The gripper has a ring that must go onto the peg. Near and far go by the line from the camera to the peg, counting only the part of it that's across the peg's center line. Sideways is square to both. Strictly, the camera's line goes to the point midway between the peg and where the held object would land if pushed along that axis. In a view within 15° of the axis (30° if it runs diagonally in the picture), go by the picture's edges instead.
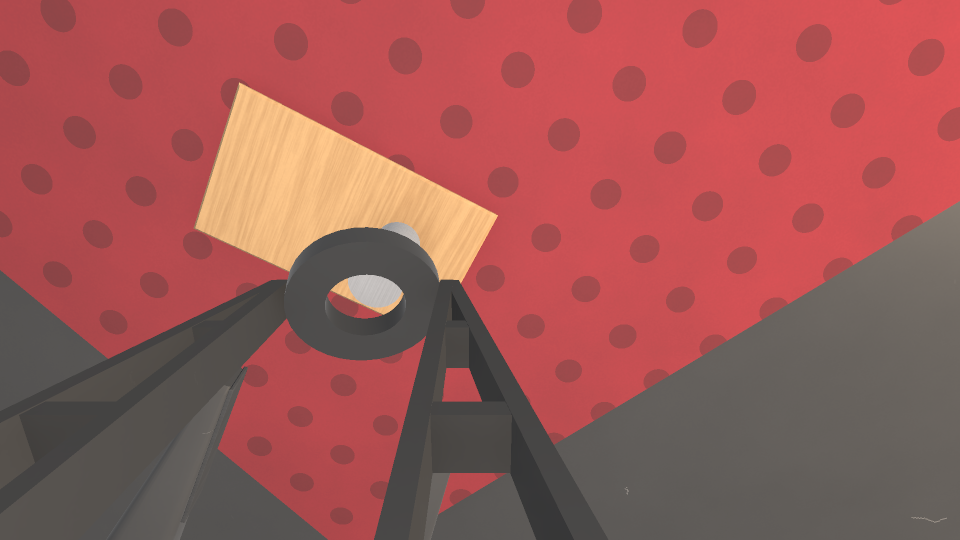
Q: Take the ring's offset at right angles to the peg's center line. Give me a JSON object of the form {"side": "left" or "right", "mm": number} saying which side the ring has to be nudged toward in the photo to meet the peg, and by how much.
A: {"side": "right", "mm": 1.2}

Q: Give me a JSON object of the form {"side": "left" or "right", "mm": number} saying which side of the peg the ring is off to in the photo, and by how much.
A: {"side": "left", "mm": 1.2}

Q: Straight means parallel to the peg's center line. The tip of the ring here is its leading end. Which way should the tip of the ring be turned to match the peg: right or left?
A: Right

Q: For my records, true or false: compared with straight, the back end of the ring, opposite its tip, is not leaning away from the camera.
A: False
